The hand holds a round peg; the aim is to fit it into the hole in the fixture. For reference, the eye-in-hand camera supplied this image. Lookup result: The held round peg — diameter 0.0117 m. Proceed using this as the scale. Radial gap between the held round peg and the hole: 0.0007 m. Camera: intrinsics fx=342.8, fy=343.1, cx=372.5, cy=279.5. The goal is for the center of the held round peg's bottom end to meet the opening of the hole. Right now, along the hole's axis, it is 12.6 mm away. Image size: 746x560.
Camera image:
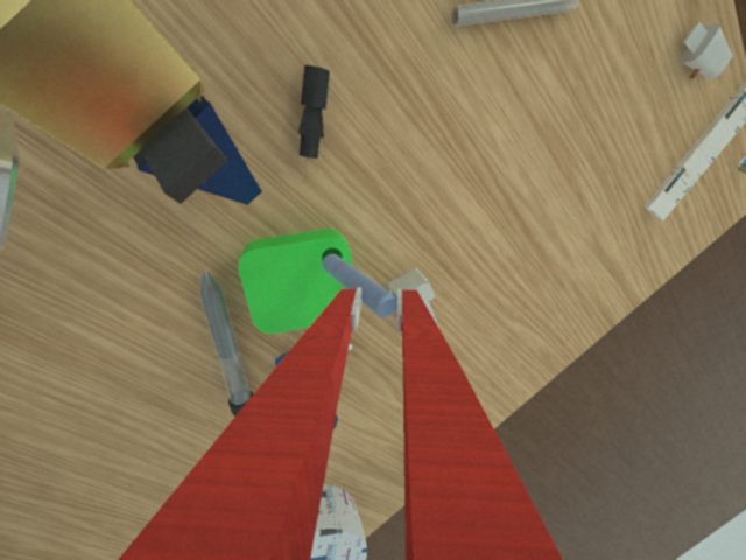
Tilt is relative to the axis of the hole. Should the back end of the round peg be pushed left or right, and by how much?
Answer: Left, 17°
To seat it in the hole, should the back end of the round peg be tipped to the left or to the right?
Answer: left
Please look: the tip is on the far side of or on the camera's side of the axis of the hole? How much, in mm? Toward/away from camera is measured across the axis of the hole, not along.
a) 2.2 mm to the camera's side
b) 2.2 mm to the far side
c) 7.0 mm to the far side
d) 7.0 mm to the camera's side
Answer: a
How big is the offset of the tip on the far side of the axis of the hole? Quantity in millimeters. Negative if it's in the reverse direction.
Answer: -2.2
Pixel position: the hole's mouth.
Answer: (332, 257)
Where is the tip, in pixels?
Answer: (330, 263)
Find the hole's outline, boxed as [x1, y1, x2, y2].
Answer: [321, 247, 342, 267]
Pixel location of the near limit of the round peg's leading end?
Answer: (328, 256)
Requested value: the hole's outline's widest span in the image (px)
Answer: 21 px
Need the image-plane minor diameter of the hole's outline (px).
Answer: 19 px
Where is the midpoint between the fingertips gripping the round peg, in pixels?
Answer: (379, 295)
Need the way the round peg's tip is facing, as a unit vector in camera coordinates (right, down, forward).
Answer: [-0.52, -0.36, 0.78]
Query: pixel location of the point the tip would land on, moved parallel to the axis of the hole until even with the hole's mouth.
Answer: (327, 255)
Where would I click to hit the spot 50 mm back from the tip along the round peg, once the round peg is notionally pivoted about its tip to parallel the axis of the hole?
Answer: (343, 302)
